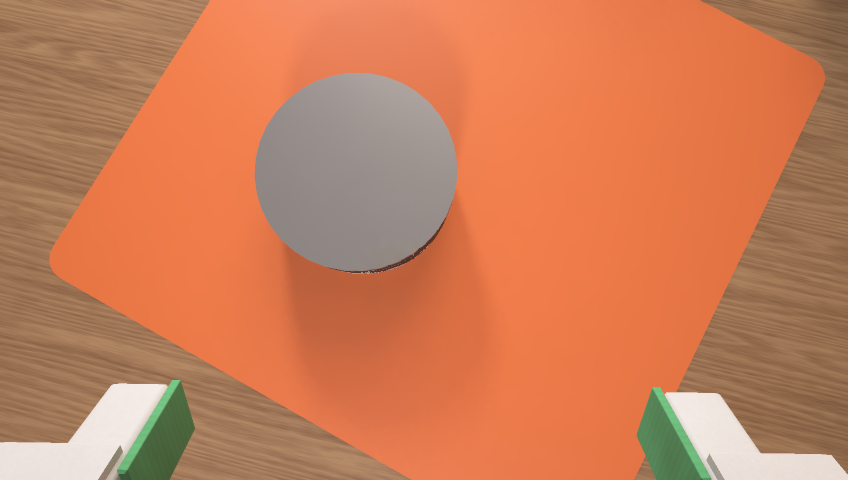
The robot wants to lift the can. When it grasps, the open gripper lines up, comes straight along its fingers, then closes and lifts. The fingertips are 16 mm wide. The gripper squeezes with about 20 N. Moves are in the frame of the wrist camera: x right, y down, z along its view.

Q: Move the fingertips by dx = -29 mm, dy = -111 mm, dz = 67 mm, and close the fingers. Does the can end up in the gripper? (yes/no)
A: no

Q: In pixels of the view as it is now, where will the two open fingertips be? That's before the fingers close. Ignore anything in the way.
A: (198, 41) and (485, 47)

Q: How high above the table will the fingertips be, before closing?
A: 64 mm

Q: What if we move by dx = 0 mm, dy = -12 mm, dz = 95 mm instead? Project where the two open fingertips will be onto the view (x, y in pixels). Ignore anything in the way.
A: (296, 300) and (543, 305)

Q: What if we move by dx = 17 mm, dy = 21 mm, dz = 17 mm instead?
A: (282, 460) and (677, 465)

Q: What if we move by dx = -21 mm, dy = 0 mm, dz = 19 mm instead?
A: (146, 380) and (534, 386)

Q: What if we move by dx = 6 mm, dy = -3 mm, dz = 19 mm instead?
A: (245, 369) and (634, 376)

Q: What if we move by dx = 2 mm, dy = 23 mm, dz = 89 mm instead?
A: (297, 387) and (552, 391)

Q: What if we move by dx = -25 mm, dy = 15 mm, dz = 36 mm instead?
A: (164, 413) and (511, 419)

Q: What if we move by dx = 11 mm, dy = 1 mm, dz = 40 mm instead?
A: (284, 363) and (620, 369)

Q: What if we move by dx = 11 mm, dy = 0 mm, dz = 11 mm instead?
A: (252, 389) and (666, 396)
